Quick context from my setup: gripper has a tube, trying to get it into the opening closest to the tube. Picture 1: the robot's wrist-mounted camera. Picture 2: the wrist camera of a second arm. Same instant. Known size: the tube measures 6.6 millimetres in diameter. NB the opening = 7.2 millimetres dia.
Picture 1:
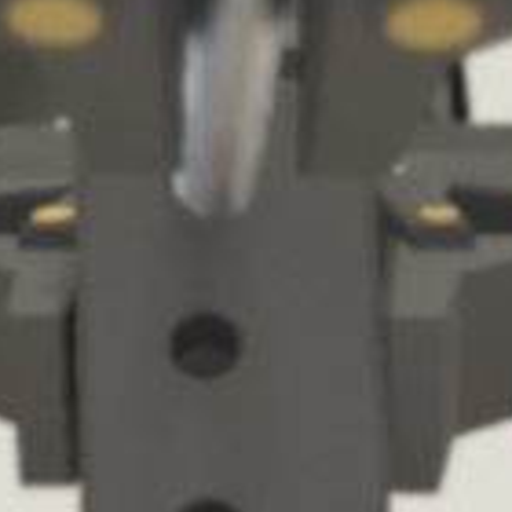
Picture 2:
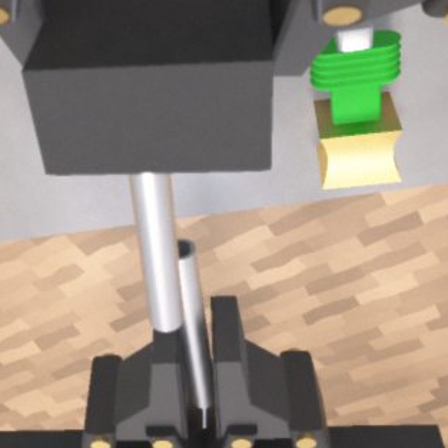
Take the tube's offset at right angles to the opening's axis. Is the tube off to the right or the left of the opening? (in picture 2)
It's off to the right.
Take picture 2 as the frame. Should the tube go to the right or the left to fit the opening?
It should go to the left.
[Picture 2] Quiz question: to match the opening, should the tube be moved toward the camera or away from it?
Away from it
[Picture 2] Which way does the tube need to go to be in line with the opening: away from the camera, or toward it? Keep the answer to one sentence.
It needs to go away from the camera.
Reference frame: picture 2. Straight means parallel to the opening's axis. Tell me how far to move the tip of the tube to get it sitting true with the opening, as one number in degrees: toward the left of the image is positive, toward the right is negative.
-3°
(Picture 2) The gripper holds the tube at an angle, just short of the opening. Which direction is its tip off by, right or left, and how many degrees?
Left, 3 degrees
